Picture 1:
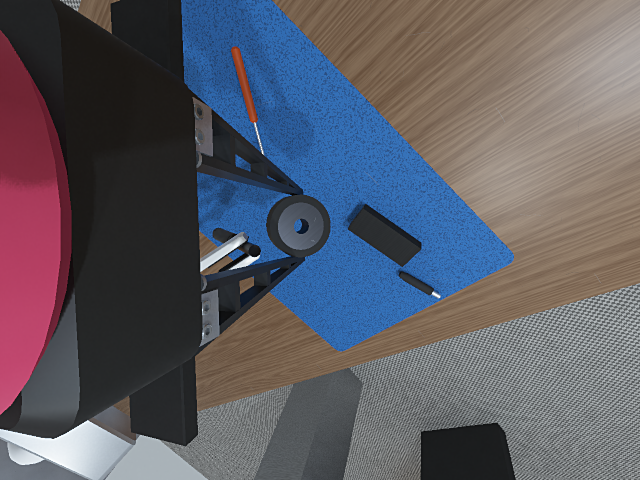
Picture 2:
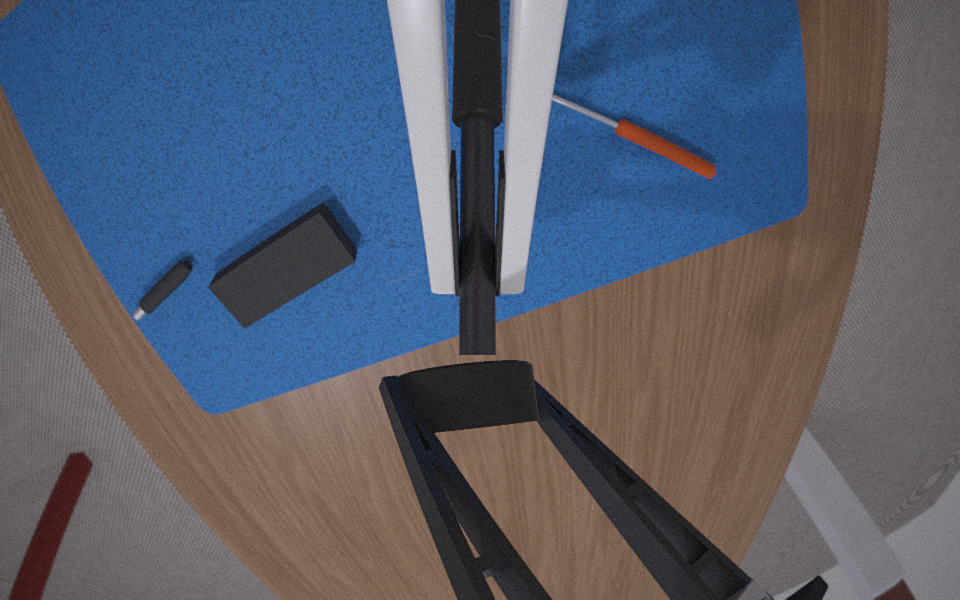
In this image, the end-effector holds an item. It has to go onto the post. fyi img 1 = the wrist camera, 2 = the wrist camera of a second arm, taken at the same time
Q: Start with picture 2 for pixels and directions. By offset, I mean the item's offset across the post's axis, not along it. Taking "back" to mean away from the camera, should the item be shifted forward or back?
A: forward

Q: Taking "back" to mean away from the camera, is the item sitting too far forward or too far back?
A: too far back

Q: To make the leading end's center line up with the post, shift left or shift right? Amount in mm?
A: 3.6 mm right

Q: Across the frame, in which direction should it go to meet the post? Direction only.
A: right

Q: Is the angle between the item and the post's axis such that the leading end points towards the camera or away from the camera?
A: Away

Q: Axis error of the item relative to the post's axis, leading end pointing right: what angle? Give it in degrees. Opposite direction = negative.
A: -6

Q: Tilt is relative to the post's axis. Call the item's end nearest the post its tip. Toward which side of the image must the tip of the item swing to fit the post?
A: Right
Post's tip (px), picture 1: (254, 251)
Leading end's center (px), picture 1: (295, 224)
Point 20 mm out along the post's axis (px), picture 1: (264, 255)
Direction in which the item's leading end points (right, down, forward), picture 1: [-0.33, -0.11, 0.94]
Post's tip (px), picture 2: (477, 355)
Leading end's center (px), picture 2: (463, 371)
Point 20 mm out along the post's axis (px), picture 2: (477, 441)
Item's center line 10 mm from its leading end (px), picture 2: (467, 405)
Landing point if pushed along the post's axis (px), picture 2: (463, 355)
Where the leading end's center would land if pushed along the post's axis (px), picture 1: (292, 224)

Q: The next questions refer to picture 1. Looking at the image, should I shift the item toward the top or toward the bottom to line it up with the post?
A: Shift it toward the bottom of the image.
